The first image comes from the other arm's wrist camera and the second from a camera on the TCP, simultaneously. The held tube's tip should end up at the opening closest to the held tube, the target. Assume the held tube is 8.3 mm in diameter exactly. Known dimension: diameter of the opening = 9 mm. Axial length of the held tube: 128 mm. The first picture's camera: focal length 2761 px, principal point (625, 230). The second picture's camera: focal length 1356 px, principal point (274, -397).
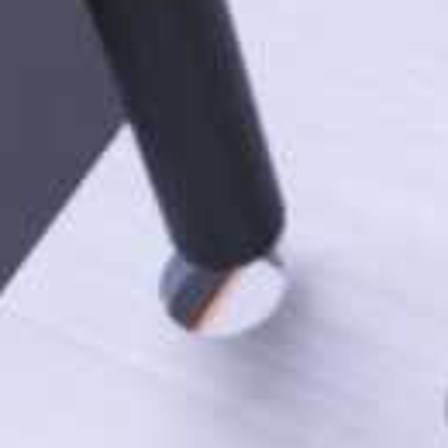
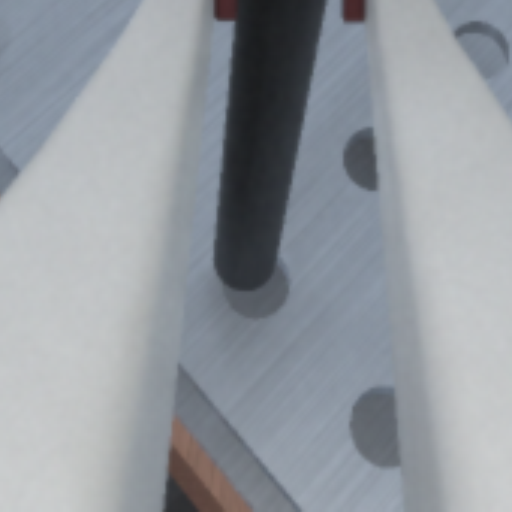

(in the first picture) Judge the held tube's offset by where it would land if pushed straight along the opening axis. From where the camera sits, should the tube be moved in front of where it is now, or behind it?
in front
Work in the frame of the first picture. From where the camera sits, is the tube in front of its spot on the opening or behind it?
behind
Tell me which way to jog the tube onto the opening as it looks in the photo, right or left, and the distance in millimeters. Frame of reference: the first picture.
Left, 1.6 millimeters
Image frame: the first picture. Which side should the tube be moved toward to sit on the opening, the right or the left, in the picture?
left
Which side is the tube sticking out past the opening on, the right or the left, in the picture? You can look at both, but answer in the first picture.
right
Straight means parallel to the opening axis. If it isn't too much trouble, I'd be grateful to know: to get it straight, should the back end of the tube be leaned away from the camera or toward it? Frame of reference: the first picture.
Away
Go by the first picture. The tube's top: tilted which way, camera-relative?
Toward the camera.
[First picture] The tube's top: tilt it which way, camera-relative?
Away from the camera.
